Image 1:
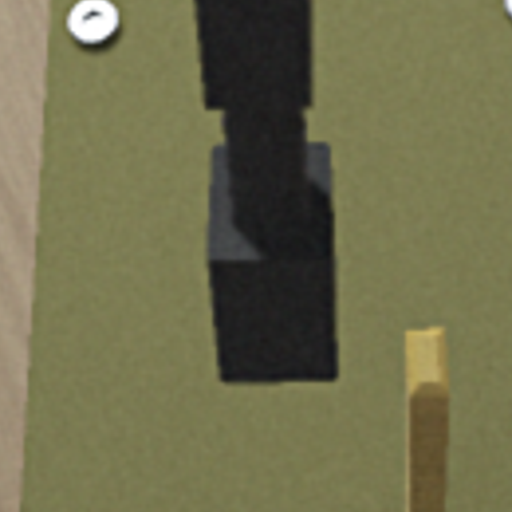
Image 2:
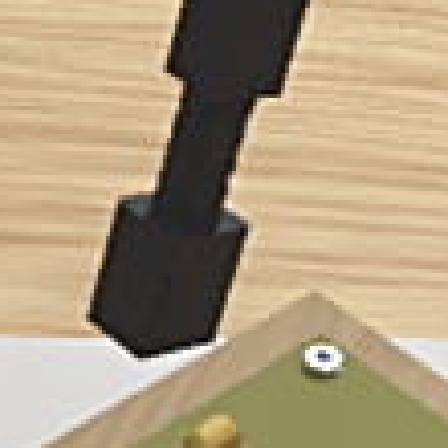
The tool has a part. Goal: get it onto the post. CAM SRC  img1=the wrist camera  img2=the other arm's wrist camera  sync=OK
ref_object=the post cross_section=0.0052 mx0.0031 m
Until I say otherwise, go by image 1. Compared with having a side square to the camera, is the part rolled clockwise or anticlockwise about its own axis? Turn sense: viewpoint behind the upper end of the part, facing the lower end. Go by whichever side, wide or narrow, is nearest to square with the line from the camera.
clockwise
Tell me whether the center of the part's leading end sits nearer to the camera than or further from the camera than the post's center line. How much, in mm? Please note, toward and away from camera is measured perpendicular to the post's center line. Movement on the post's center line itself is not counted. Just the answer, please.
1 mm further
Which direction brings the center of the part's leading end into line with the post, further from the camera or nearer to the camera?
nearer
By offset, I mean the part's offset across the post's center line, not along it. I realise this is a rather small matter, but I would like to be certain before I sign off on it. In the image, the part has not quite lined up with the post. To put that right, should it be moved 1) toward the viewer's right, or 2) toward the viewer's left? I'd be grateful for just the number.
1
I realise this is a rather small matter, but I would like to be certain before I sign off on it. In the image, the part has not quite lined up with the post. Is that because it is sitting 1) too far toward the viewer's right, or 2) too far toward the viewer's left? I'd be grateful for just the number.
2
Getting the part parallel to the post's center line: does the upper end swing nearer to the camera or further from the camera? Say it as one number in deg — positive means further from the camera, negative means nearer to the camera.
-16
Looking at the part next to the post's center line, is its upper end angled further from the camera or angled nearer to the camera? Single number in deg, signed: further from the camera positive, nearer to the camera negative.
16
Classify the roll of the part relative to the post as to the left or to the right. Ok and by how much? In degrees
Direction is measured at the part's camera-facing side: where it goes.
1° left
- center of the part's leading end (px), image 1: x=279, y=324
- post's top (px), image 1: x=427, y=358
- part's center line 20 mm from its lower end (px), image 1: x=265, y=140
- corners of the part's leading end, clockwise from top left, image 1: x=223, y=268, x=336, y=266, x=338, y=384, x=218, y=386
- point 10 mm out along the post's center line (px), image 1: x=428, y=305
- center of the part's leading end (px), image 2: x=149, y=331
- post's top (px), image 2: x=213, y=427
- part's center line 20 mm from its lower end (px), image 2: x=201, y=157
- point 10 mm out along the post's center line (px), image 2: x=220, y=351
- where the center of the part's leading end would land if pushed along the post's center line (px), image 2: x=148, y=364
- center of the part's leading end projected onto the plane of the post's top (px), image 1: x=282, y=347
